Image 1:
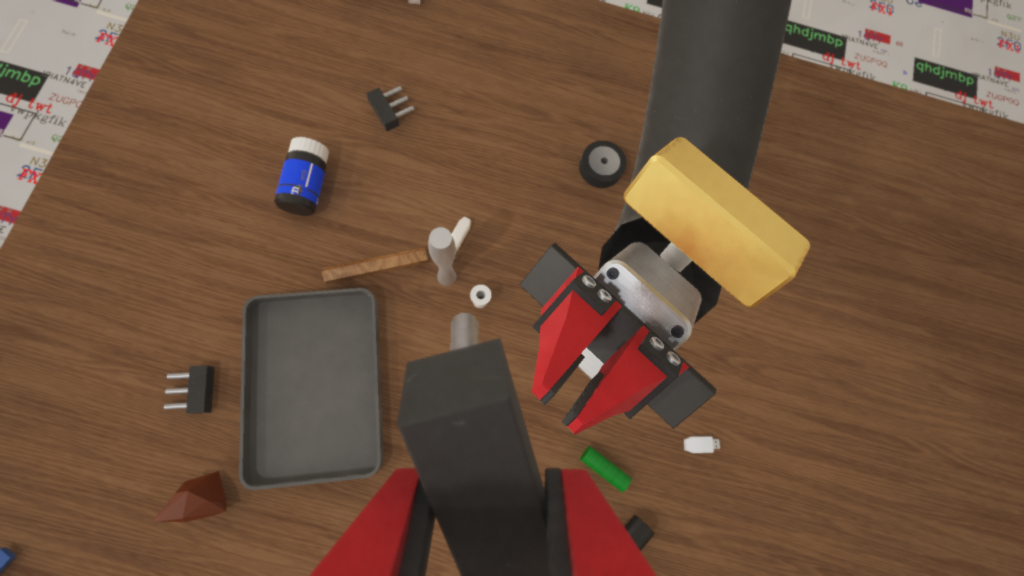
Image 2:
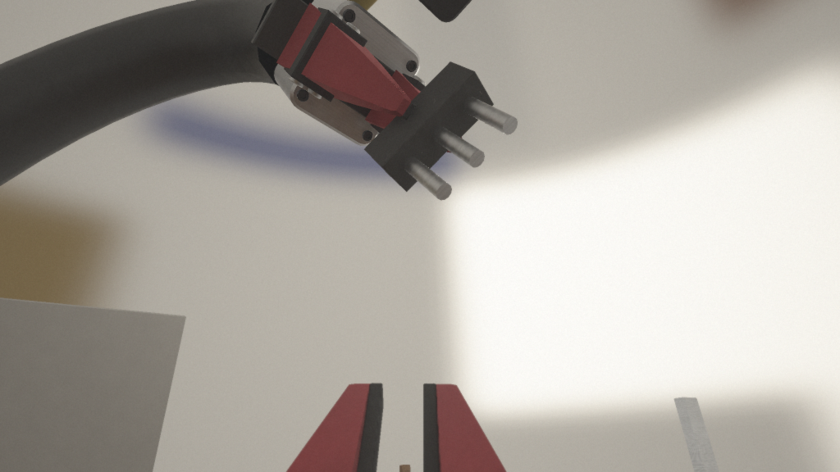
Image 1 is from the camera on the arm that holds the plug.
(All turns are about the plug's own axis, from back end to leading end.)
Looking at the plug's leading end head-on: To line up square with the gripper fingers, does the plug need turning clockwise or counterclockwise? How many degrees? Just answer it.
counterclockwise, 13.8 degrees

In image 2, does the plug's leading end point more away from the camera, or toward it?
toward
